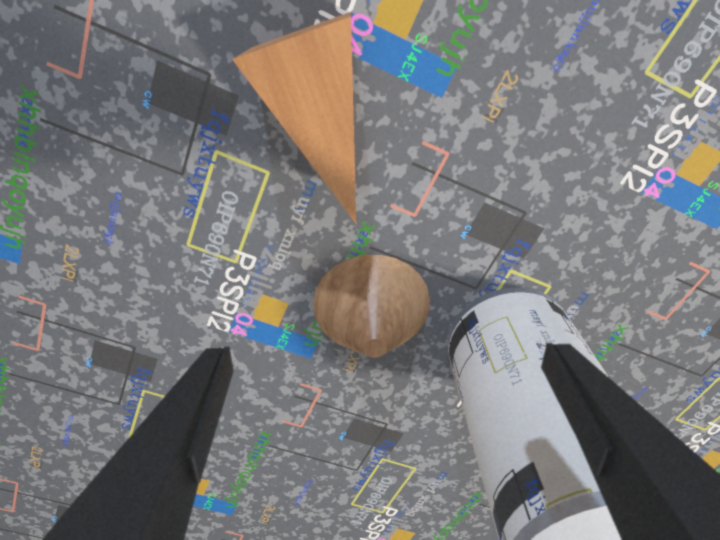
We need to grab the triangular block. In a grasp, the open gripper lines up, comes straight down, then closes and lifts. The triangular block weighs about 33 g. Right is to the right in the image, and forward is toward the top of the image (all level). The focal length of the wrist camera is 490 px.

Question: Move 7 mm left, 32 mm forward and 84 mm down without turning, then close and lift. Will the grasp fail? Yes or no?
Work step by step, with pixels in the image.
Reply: Open fingertips: (248, 151) and (466, 150)
Their height above the table: 25 mm
Way in: clear.
The fingers overlap it by 15 mm from their tips.
Width at the pads: 19 mm
Once gripped, the pads press on it about 15° from head-on.
Weight: about 33 g
Center of mass: (318, 97), 20 mm horizontally from the middle of where it's gripped
The pads can hold that.
Answer: No

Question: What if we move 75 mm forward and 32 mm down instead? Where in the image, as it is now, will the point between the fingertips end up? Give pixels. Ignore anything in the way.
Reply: (388, 42)

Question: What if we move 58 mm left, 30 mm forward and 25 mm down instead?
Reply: (183, 218)

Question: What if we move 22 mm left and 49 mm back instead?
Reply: (317, 475)

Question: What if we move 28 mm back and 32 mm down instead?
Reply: (379, 359)

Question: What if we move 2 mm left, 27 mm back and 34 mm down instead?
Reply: (375, 353)

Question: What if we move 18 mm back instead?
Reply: (386, 403)

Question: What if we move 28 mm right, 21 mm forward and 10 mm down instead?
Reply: (491, 270)
